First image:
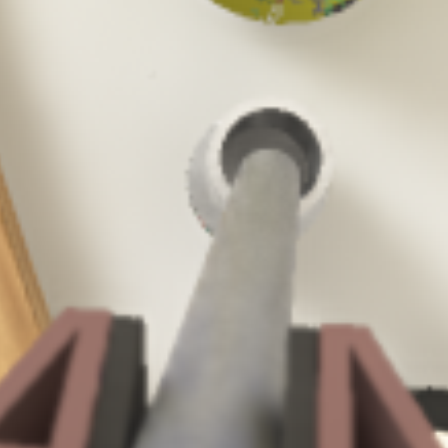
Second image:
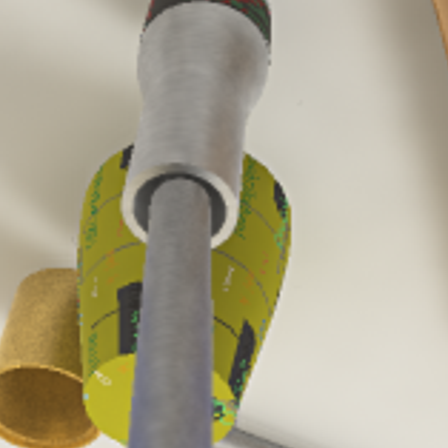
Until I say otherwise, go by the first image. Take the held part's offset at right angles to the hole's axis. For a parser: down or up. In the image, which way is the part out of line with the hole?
down
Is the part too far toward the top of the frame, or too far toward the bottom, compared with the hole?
Too far toward the bottom
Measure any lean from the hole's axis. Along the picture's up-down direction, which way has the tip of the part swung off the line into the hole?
Upward
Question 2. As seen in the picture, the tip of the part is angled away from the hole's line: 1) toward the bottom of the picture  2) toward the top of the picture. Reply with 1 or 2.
2
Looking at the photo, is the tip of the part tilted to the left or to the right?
To the right.
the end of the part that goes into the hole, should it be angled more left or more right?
left
